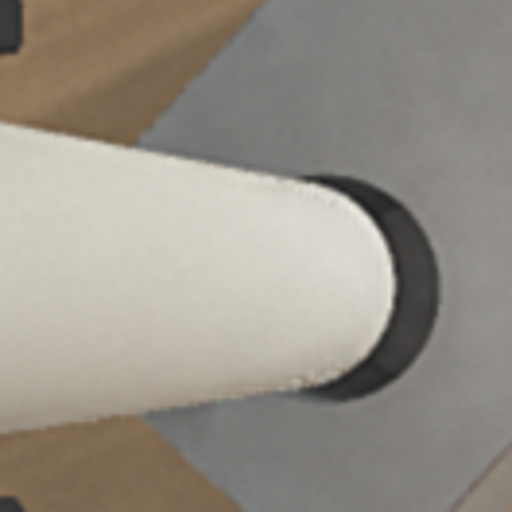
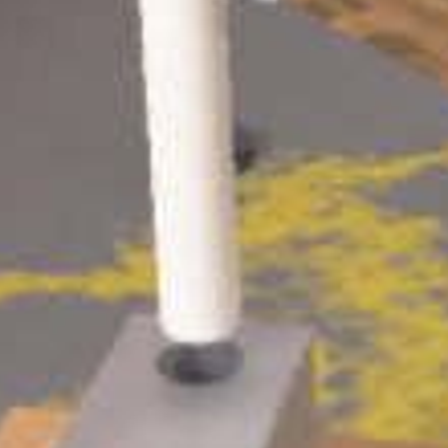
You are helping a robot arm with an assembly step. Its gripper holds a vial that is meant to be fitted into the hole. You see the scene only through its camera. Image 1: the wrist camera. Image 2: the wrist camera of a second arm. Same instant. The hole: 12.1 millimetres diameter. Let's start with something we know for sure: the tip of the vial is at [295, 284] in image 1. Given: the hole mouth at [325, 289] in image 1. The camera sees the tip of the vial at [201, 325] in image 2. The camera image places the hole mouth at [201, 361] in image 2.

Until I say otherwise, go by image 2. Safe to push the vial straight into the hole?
Yes. It's lined up and straight, so push it straight in.
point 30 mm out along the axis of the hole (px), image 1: [151, 285]
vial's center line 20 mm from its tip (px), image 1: [177, 282]
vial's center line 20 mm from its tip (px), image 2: [193, 187]
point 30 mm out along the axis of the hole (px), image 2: [188, 154]
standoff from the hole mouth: 5.3 mm
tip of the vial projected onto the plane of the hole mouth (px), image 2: [203, 361]
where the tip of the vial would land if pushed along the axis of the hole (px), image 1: [320, 285]
